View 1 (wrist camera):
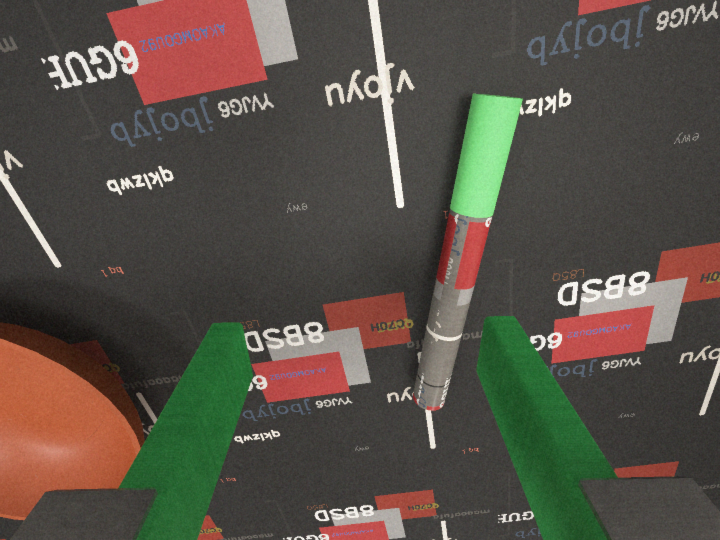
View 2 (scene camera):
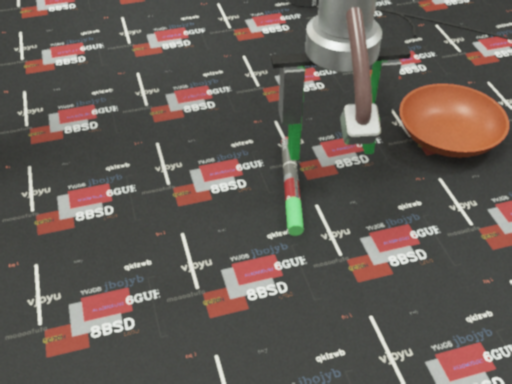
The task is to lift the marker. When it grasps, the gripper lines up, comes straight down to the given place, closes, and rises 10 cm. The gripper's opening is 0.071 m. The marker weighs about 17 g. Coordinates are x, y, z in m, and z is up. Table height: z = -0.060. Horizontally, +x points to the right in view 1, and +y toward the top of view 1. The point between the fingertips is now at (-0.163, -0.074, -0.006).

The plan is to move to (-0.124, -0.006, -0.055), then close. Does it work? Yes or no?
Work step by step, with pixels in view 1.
Open fingertips: (373, 95) and (582, 90)
Their height above the table: 0.005 m
Way in: clear.
The fingers overlap it by 0.011 m from their tips.
Width at the pads: 0.015 m
Once gripped, the pads press on it head-on.
Weight: about 17 g
Center of mass: (456, 277), 0.066 m horizontally from the middle of where it's gripped
The pads can hold that.
Answer: Yes

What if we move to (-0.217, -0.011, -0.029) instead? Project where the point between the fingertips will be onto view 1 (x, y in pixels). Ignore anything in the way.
(173, 120)

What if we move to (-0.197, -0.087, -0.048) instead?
(281, 305)

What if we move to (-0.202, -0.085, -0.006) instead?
(242, 371)

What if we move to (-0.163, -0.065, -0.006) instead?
(363, 320)

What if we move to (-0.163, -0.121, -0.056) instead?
(361, 355)

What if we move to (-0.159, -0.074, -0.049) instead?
(371, 277)
